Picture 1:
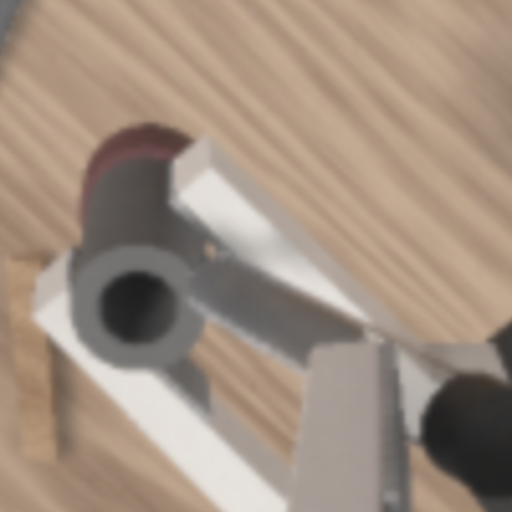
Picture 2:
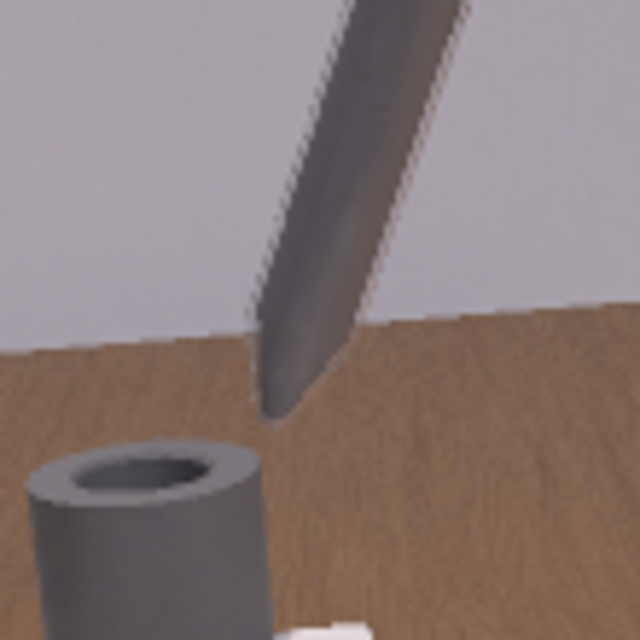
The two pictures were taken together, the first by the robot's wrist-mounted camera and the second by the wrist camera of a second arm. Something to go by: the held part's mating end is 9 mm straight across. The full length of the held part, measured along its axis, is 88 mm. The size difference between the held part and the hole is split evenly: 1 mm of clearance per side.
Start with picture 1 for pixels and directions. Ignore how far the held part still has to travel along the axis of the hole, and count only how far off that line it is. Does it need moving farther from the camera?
Yes.
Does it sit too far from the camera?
No.
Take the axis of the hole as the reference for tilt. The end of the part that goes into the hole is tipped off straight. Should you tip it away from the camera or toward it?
toward
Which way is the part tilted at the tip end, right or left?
Left
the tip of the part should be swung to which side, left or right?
right
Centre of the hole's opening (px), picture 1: (138, 309)
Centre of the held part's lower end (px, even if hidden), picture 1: (197, 273)
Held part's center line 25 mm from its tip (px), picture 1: (263, 310)
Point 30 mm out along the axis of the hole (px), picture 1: (129, 401)
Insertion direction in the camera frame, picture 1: [-0.06, -0.35, 0.93]
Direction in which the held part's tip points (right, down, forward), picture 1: [-0.39, -0.17, 0.90]
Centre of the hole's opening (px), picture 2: (142, 471)
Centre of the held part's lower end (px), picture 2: (269, 424)
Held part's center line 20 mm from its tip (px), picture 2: (347, 186)
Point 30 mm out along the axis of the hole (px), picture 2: (105, 98)
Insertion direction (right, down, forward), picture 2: [0.11, 0.94, 0.31]
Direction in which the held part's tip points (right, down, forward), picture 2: [-0.25, 0.88, 0.40]
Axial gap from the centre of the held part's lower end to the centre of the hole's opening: 3.0 mm
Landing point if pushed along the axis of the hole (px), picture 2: (272, 460)
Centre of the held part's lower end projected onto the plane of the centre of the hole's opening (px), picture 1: (198, 265)
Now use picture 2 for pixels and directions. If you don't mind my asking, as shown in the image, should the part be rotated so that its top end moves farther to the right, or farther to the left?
Its top end should move 21° farther to the left.
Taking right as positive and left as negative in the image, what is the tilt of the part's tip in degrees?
-21°
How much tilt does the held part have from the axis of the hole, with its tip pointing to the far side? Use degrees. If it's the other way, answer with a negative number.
5
